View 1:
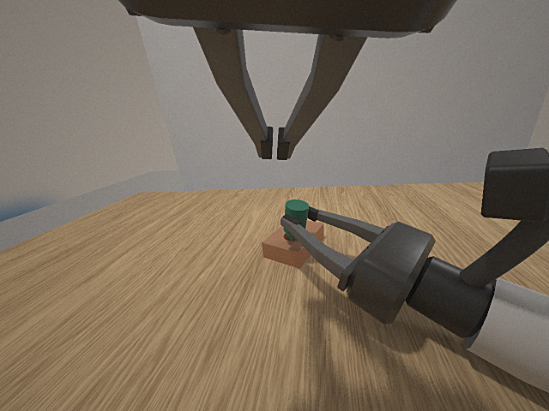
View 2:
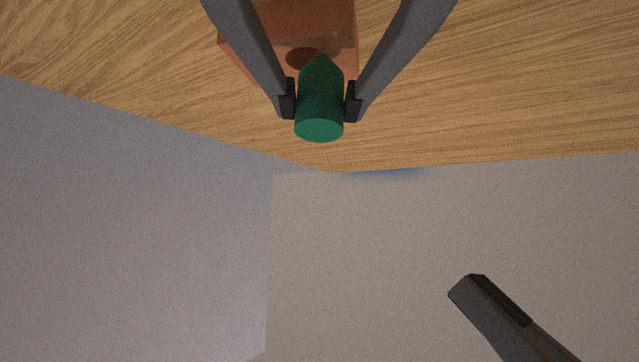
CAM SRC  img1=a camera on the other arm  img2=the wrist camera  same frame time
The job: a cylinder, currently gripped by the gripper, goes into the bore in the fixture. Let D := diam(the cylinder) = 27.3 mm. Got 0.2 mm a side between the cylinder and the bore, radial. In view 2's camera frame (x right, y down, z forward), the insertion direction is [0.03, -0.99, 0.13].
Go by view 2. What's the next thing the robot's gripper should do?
Swing the cylinder's back end 10.9° away from the viewer, pivoting on its tip. Move the cylinder 9 mm to the left and 7 mm away from the viewer. Then slide it straight in.
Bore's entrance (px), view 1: (293, 235)
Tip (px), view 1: (293, 239)
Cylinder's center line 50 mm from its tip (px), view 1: (297, 205)
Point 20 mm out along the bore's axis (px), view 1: (292, 222)
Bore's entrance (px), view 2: (307, 60)
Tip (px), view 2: (322, 56)
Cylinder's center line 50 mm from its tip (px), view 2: (318, 129)
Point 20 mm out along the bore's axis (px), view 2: (306, 90)
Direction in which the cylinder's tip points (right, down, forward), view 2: [0.04, -0.95, 0.32]
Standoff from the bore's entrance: 1 mm
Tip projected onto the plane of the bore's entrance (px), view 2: (322, 54)
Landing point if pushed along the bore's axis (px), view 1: (293, 240)
